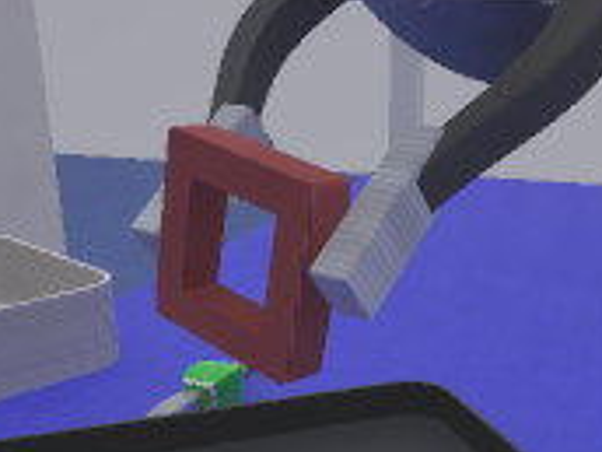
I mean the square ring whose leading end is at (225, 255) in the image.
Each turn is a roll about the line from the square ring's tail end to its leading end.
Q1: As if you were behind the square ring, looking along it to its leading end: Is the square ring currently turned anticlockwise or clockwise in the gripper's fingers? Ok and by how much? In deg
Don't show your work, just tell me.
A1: anticlockwise, 10°
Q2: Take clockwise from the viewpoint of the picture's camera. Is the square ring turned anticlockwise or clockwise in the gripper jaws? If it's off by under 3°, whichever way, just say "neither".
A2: clockwise
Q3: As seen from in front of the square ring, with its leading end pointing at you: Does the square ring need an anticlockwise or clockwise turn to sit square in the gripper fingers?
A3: anticlockwise
